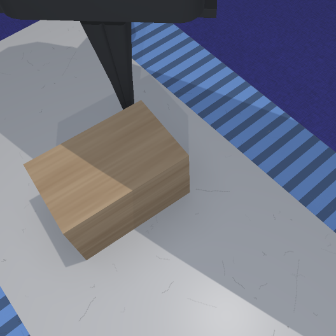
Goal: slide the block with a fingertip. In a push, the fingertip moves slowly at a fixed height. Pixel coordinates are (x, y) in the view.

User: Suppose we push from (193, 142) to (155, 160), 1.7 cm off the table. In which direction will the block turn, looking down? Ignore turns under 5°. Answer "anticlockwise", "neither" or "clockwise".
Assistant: neither
